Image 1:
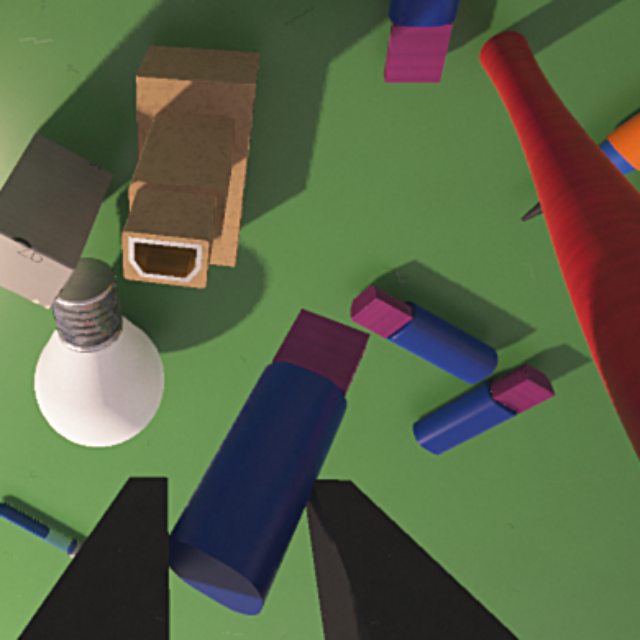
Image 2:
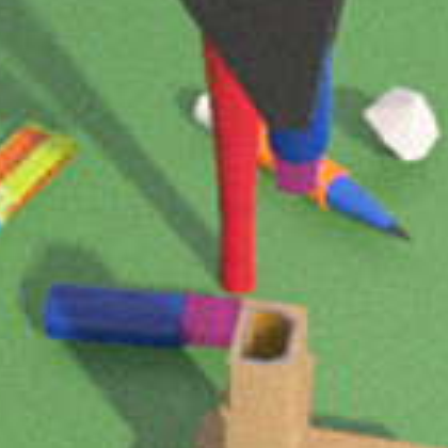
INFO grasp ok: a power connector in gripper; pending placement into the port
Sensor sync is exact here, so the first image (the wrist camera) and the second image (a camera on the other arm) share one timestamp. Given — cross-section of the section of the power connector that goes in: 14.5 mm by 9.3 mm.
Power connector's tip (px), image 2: [301, 167]

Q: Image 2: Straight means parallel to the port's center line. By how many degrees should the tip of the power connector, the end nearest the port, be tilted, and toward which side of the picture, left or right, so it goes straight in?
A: 3° to the left
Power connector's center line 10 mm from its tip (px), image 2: [300, 146]

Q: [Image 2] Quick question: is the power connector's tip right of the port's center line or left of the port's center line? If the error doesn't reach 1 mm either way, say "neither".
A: Right

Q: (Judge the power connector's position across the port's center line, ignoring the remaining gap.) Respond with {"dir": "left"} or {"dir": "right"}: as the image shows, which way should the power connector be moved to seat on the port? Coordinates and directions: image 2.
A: {"dir": "left"}
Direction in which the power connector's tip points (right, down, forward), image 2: [0.06, 0.29, 0.95]
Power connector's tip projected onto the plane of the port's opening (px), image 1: [329, 281]

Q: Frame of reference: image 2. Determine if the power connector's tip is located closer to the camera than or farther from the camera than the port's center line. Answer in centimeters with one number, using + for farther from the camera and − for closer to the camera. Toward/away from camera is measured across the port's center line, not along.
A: 3.8

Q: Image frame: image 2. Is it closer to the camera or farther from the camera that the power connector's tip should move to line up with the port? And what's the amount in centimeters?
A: 3.8 cm closer

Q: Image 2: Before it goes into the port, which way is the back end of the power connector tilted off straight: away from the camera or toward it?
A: The back end is tilted 20° toward the camera.
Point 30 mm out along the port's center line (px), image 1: [141, 356]
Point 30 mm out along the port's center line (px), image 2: [271, 243]
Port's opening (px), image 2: [268, 336]
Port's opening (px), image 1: [164, 260]
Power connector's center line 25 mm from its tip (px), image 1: [288, 421]
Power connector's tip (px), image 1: [331, 335]
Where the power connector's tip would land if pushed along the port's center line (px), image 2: [299, 218]

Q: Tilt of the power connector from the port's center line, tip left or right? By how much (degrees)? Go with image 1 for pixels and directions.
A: 20° right

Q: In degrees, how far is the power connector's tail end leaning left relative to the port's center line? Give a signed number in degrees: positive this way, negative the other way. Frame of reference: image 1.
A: 20
